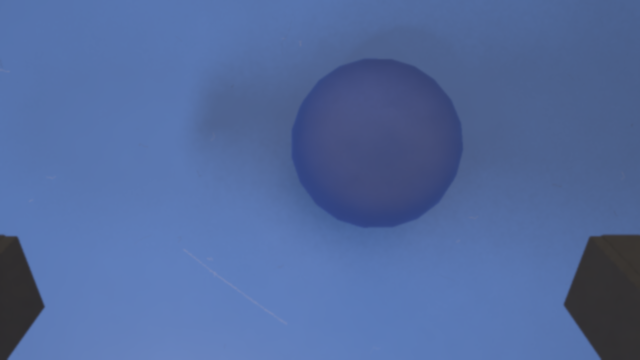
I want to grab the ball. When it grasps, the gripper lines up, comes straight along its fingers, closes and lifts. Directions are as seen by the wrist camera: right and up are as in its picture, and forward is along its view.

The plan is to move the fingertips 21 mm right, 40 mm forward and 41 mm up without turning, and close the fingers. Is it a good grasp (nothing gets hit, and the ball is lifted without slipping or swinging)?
Yes.

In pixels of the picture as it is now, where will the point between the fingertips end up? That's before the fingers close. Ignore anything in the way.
(384, 103)

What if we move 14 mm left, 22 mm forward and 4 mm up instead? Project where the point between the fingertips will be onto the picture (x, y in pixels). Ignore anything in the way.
(255, 238)

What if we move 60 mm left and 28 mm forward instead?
(84, 249)
